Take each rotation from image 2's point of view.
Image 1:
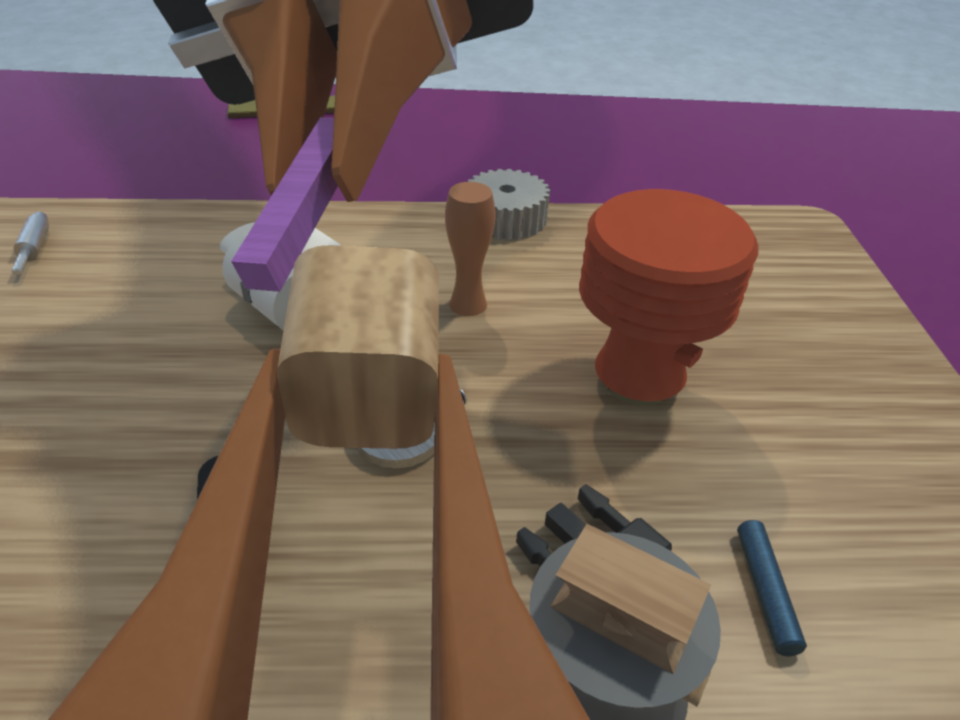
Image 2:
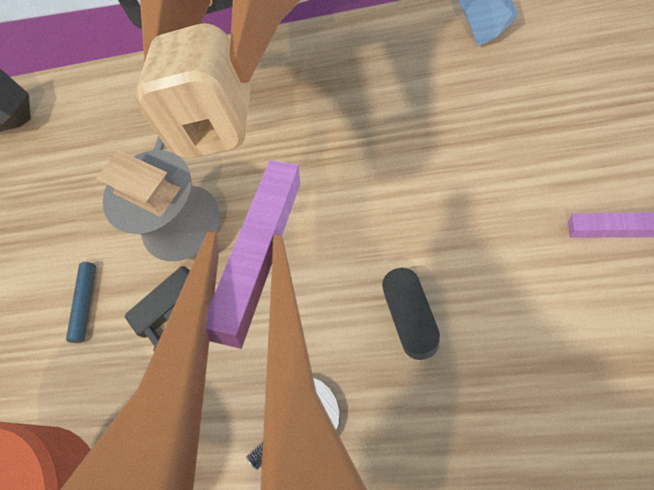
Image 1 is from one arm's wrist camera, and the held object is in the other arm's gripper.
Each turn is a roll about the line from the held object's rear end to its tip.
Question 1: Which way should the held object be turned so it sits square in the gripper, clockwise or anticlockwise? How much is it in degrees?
Clockwise, 7°
